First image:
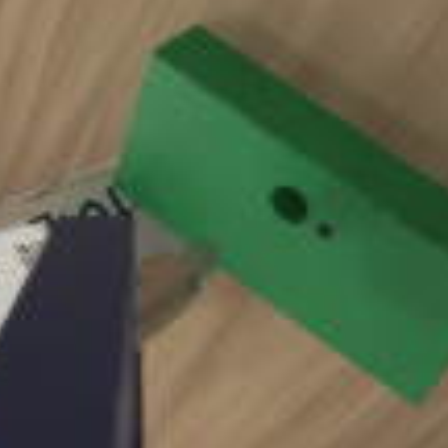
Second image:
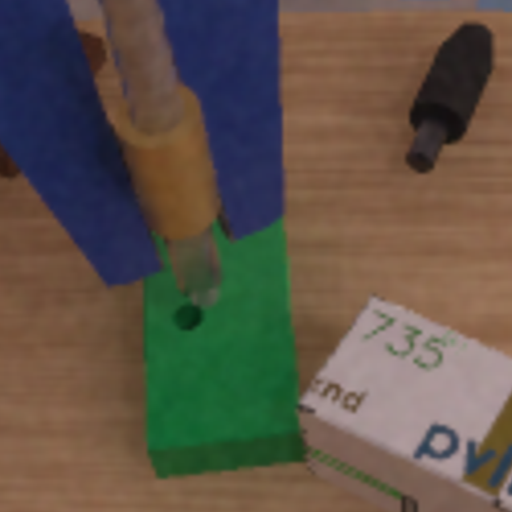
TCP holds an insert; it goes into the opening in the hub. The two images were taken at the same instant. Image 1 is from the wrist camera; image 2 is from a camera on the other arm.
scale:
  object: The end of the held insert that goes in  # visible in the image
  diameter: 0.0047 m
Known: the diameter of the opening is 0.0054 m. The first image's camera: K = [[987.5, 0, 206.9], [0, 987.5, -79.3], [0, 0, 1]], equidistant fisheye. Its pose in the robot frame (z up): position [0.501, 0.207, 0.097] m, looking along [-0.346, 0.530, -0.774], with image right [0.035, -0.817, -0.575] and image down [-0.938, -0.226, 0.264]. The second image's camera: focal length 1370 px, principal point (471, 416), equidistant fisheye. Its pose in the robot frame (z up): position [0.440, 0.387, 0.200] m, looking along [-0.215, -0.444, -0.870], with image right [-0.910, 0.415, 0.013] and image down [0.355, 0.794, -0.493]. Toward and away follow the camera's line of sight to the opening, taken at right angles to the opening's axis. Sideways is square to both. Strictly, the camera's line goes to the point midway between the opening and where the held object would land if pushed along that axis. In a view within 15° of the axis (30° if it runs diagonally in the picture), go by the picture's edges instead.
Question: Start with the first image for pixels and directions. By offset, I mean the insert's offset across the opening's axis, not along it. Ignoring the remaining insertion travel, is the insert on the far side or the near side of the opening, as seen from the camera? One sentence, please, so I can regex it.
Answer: It is on the far side.

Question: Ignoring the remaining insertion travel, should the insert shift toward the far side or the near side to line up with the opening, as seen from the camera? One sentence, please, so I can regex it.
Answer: It should shift toward the near side.

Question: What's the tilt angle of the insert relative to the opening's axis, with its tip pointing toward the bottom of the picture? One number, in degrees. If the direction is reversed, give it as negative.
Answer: +2
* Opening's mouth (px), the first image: (289, 204)
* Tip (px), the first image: (207, 253)
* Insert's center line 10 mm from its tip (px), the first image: (153, 296)
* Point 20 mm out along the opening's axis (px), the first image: (192, 291)
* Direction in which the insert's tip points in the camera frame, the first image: [0.60, -0.25, 0.76]
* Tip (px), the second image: (205, 296)
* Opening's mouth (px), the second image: (188, 317)
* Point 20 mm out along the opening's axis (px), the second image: (167, 245)
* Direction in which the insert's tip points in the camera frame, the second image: [-0.02, 0.47, 0.88]
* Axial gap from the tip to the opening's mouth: 10 mm
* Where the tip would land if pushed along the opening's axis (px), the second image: (214, 331)
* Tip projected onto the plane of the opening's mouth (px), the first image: (255, 212)
